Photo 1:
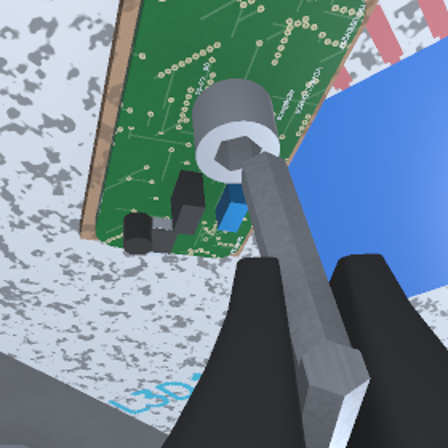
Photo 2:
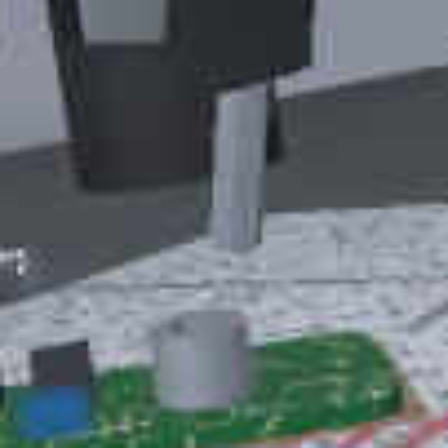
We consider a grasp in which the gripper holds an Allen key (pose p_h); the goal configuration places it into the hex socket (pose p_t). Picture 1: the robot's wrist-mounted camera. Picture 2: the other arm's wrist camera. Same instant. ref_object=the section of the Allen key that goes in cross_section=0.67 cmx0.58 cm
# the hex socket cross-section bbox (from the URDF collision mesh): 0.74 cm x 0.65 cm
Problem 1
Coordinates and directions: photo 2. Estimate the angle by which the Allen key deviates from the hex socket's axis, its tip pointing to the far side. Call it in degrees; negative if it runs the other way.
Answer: -1

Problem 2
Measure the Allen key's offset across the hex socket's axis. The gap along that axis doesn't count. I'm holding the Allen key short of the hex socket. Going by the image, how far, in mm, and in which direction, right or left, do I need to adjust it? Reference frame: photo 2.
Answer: 6 mm, left

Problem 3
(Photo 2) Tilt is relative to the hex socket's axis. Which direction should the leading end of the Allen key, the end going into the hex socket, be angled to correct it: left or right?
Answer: right

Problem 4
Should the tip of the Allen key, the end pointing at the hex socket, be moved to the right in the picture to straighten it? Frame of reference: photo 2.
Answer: Yes

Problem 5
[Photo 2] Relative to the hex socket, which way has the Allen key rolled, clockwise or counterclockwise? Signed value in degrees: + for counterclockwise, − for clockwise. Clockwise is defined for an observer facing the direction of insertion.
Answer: 15
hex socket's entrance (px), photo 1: (237, 154)
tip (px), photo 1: (262, 170)
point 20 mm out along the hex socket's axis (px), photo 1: (252, 262)
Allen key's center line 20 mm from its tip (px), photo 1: (294, 273)
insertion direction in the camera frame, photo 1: [-0.07, -0.87, 0.50]
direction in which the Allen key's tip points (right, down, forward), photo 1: [-0.12, -0.75, 0.65]
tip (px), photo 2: (235, 246)
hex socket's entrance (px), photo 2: (196, 324)
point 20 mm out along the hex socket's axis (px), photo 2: (172, 168)
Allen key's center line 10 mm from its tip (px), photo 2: (239, 167)
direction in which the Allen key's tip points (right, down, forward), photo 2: [-0.05, 0.98, 0.17]
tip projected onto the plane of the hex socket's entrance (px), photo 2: (245, 317)
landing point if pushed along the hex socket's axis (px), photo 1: (254, 123)

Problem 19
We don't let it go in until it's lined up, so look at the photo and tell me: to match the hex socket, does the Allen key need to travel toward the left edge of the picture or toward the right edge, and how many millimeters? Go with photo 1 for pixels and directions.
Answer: Toward the left edge, 3 mm

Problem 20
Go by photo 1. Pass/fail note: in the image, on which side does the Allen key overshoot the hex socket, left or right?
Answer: Right

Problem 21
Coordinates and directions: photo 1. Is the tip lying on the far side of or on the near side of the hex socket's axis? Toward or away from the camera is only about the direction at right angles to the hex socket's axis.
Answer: near side

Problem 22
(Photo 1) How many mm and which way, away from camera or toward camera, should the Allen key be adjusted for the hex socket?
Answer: 5 mm away from the camera.
